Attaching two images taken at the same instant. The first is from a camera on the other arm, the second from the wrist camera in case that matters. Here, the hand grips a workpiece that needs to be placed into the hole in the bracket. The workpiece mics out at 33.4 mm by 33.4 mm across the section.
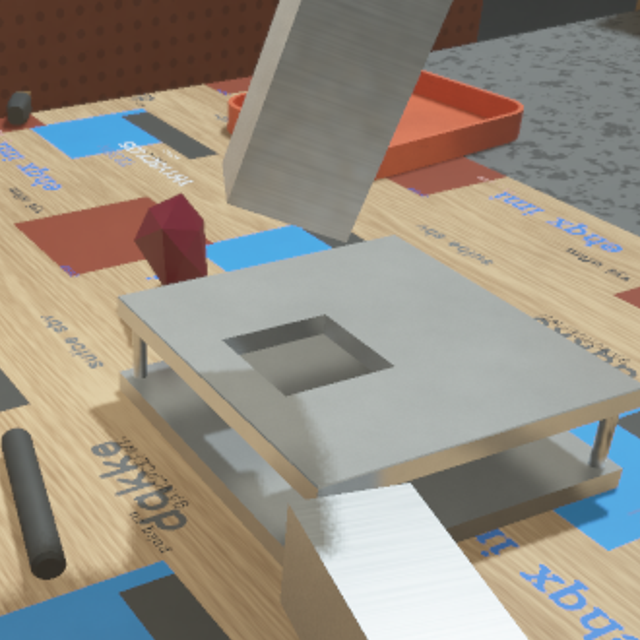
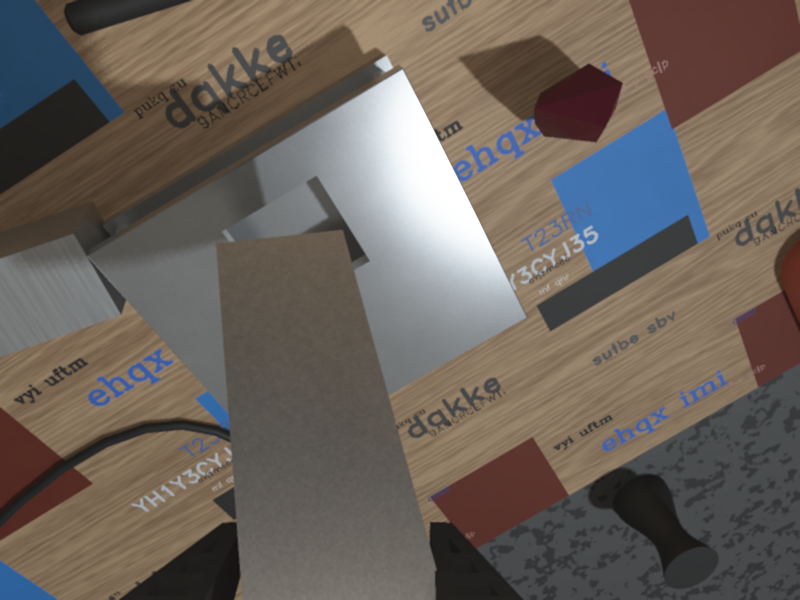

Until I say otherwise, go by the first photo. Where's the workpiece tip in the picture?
(282, 201)
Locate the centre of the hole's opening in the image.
(306, 352)
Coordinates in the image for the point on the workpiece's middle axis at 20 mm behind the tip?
(310, 130)
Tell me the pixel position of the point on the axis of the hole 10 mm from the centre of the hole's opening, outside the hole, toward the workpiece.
(309, 323)
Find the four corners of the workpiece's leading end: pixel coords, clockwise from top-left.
(222, 163), (331, 199), (346, 242), (226, 203)
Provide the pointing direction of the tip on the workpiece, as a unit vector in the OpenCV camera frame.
[-0.31, 0.77, 0.55]
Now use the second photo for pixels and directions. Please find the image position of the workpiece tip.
(284, 281)
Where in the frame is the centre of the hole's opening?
(298, 246)
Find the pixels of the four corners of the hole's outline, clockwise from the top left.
(221, 231), (316, 175), (370, 261), (281, 312)
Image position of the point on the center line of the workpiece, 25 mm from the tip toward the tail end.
(296, 348)
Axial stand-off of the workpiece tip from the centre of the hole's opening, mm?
50.0 mm
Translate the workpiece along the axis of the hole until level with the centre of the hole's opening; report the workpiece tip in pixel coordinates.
(276, 219)
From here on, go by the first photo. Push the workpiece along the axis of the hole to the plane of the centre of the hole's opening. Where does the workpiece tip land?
(271, 363)
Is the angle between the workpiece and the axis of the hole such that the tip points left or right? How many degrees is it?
18° left
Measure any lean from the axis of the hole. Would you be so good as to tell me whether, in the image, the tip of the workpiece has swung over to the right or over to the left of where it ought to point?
It has swung 18° over to the left.
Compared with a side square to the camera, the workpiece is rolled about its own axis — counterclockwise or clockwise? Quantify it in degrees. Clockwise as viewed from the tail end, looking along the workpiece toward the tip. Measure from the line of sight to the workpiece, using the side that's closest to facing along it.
12° counterclockwise
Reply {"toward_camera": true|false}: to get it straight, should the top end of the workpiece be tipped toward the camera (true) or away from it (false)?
{"toward_camera": true}
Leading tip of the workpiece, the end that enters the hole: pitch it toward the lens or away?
Away
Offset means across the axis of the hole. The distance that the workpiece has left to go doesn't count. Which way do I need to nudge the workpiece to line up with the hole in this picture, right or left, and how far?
Right, 10.2 mm
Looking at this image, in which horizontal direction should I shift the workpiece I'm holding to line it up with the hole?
To the right.
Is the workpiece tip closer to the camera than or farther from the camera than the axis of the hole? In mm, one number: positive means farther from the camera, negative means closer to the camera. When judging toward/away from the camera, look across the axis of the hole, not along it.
-7.7
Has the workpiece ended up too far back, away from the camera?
No
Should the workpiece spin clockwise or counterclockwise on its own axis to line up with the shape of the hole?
Counterclockwise
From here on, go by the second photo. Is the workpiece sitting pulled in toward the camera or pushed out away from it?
Pulled in toward the camera, 11.4 mm.
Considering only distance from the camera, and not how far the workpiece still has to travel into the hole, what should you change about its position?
Move it farther from the camera
